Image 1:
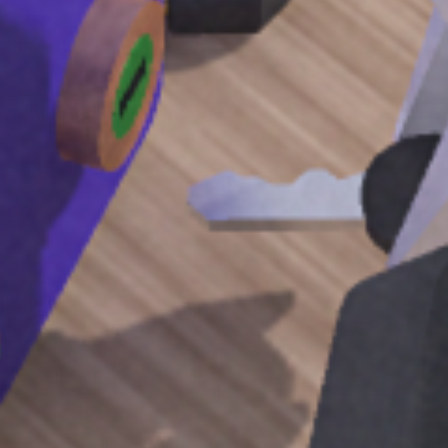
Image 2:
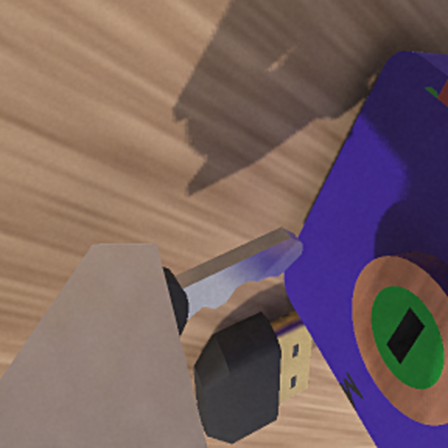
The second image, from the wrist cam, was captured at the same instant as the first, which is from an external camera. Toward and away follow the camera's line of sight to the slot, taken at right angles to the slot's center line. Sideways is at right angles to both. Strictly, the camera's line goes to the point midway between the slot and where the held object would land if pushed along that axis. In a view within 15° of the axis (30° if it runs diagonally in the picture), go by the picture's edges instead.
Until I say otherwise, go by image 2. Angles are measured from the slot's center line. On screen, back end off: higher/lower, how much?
Lower, 14°

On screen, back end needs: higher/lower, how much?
Higher, 14°

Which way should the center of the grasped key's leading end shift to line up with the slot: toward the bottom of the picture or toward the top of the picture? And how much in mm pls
down, 17 mm

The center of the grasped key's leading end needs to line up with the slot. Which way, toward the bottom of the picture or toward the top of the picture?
down

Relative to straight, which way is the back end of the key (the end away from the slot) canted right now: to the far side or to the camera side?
Far side

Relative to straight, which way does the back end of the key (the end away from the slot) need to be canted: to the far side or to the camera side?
Camera side

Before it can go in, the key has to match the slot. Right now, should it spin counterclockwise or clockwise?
clockwise

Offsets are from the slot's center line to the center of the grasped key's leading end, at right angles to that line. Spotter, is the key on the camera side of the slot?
No

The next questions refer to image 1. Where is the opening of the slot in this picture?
x=132, y=86

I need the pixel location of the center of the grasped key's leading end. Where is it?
x=189, y=200

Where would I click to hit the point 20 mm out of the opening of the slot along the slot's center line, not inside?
x=273, y=126

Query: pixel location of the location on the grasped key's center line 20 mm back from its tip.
x=333, y=199

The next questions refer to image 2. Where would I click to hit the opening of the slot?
x=405, y=335

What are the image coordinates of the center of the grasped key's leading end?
x=297, y=243

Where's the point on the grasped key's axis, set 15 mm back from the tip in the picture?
x=228, y=276

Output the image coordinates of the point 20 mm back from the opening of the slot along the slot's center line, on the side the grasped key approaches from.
x=310, y=360

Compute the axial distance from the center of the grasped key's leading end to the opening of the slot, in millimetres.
8 mm

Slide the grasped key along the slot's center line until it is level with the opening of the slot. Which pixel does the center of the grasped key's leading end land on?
x=330, y=239

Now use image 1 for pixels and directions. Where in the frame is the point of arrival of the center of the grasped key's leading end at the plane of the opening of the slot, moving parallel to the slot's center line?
x=135, y=185
